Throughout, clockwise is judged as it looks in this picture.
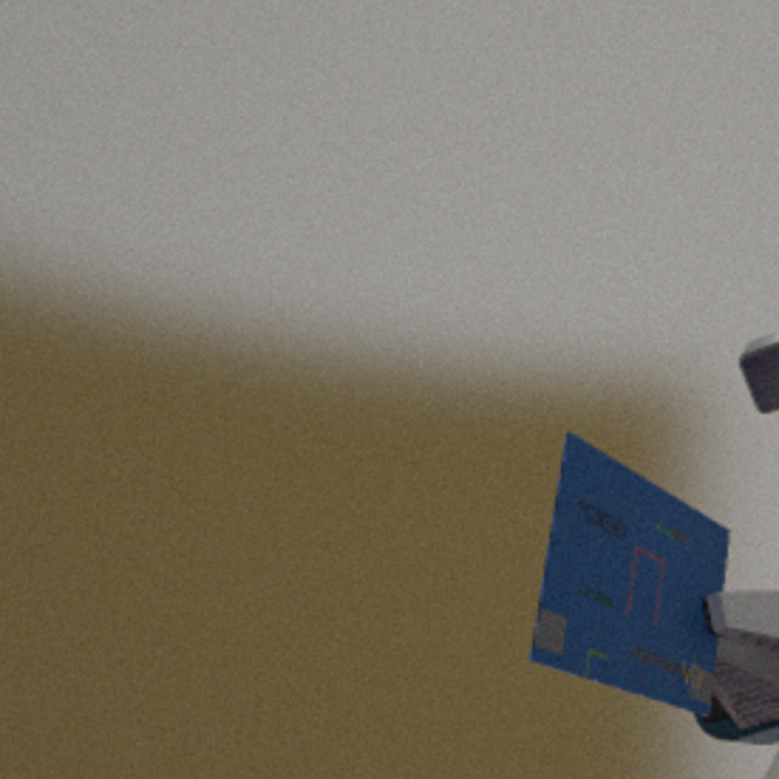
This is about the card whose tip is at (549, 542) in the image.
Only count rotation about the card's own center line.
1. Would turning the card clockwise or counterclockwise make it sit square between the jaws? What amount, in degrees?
18° counterclockwise
